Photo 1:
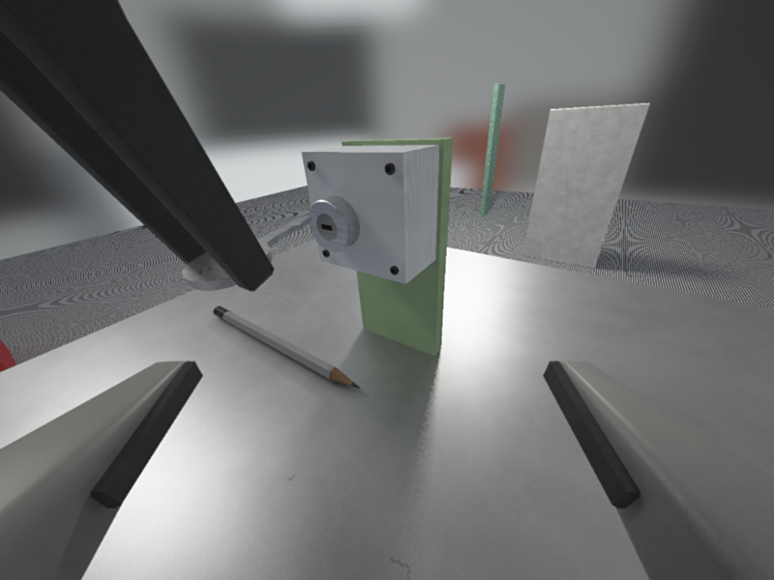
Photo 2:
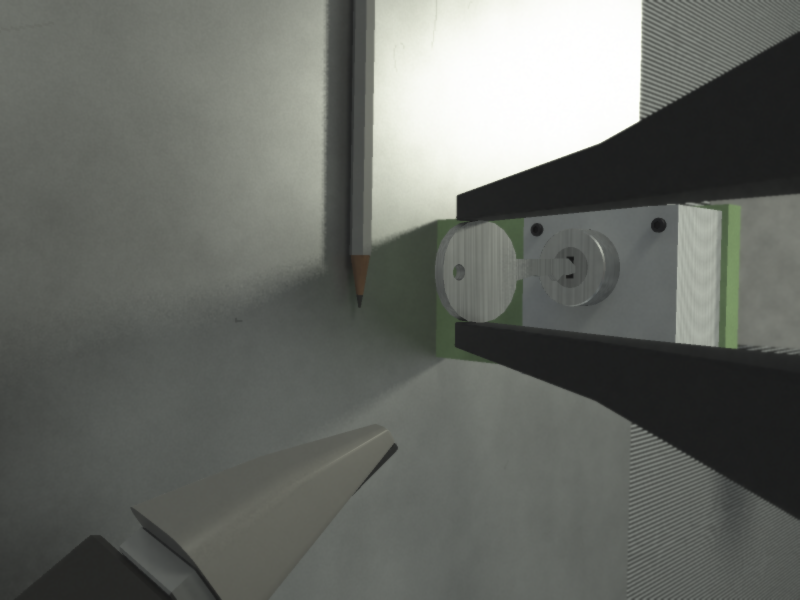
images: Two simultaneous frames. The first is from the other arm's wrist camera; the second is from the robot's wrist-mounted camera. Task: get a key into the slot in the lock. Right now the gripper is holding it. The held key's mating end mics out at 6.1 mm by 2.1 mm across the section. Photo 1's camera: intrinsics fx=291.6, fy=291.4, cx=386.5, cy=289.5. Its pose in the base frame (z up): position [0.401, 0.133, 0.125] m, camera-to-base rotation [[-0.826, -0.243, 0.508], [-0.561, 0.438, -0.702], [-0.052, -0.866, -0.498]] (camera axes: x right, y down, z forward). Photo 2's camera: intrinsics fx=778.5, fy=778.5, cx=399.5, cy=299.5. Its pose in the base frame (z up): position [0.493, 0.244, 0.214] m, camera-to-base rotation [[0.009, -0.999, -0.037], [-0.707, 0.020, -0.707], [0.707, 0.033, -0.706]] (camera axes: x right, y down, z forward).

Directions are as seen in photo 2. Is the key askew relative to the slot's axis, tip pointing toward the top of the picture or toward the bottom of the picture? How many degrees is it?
up, 1°

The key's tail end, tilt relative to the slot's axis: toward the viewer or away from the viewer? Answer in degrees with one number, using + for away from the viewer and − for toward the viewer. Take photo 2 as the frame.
7

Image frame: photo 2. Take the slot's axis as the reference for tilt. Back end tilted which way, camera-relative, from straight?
Away from the camera.

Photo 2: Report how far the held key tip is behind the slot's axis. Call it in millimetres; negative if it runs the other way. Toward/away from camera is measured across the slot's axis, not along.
-6.4

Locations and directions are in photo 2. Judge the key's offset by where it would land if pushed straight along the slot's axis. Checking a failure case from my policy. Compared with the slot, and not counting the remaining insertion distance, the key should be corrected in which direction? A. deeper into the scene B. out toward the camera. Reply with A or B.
A
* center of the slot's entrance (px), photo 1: (326, 227)
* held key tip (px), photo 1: (309, 218)
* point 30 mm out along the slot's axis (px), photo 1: (268, 251)
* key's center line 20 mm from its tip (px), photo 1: (270, 240)
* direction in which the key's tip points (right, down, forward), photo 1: [0.53, -0.55, 0.65]
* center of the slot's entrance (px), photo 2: (569, 267)
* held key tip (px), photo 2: (572, 269)
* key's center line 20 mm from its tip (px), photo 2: (523, 270)
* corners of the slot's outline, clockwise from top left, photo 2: (566, 256), (573, 256), (573, 278), (566, 278)
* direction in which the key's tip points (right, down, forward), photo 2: [0.79, -0.04, 0.61]
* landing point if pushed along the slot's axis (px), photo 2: (589, 269)
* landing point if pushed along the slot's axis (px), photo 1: (325, 212)
